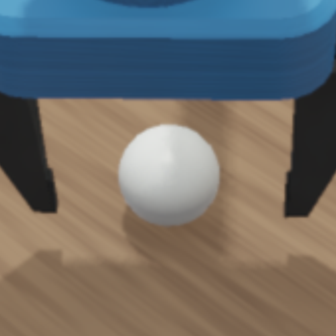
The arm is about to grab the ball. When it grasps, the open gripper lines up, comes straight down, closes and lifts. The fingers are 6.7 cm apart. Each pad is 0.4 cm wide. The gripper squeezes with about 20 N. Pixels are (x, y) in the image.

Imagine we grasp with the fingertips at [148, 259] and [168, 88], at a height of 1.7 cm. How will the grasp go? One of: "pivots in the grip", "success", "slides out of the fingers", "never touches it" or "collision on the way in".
success
